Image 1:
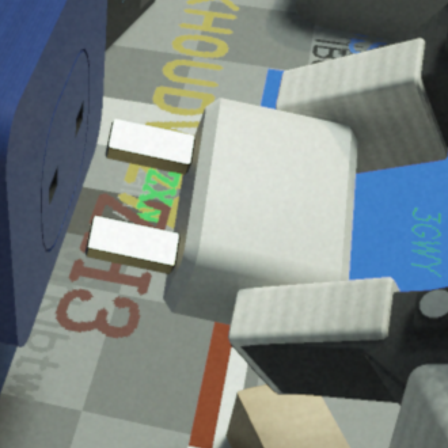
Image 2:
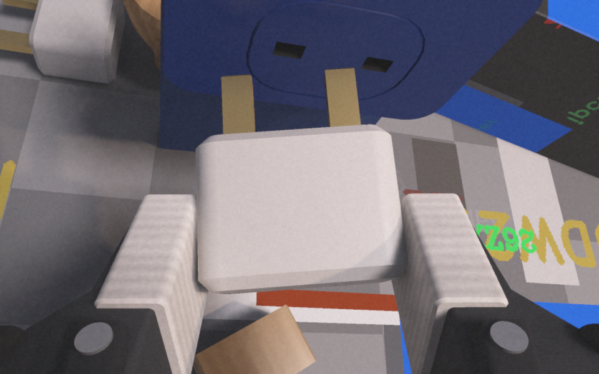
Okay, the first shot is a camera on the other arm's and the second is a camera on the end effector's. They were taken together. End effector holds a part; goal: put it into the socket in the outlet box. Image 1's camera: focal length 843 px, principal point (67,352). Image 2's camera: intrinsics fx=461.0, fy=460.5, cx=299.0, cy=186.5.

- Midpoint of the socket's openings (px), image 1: (67,151)
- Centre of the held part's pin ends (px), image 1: (98,186)
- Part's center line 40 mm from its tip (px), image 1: (306,230)
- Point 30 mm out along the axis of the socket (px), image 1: (216,174)
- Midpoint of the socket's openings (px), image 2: (334,57)
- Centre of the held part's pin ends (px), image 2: (288,74)
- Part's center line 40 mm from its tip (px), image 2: (302,260)
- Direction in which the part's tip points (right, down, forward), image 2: [-0.07, -0.97, 0.25]
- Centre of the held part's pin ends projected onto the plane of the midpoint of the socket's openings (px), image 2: (287,42)
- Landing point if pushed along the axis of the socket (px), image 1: (51,178)
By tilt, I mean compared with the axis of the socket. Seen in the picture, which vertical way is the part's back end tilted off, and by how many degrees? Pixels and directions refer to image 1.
Down, 3.2°
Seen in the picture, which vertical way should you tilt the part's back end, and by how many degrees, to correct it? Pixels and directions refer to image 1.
Up, 3.2°
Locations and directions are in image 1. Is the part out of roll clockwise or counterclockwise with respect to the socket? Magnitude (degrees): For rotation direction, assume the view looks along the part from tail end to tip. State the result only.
Counterclockwise, 16.0°
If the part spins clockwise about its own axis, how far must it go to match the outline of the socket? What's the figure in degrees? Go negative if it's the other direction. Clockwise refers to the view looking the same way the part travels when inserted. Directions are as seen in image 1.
16.0
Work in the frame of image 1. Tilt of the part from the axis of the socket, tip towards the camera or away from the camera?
Towards
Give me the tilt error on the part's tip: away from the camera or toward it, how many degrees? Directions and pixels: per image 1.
Toward the camera, 8.9°
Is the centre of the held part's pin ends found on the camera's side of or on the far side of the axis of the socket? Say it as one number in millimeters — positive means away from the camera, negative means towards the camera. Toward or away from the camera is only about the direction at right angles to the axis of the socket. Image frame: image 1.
-11.0
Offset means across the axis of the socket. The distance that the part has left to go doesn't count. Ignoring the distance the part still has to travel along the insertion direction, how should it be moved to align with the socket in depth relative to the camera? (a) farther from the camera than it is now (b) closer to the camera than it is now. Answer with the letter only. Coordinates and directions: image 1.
a
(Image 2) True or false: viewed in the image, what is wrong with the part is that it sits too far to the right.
False
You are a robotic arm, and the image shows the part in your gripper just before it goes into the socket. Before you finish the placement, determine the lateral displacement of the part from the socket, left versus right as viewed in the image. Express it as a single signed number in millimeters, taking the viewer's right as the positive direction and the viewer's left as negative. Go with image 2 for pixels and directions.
-10.6 mm
